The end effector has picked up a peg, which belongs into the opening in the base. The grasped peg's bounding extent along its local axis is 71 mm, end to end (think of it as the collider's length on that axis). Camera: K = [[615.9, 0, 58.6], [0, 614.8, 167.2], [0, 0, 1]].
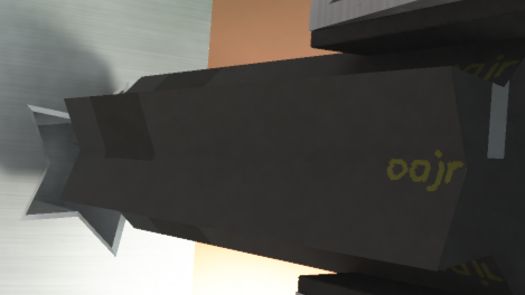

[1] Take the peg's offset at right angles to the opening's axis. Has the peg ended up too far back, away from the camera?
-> Yes
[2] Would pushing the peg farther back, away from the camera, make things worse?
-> Yes
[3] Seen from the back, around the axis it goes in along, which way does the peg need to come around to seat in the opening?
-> Clockwise
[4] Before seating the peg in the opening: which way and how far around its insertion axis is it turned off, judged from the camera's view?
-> counterclockwise 2°
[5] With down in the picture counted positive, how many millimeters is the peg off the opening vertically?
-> -3.6 mm
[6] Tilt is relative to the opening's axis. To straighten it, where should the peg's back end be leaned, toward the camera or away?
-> It should be leaned toward the camera.
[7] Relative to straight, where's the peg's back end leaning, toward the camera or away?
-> It's leaning away from the camera.
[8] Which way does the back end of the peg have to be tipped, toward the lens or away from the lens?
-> Toward the lens
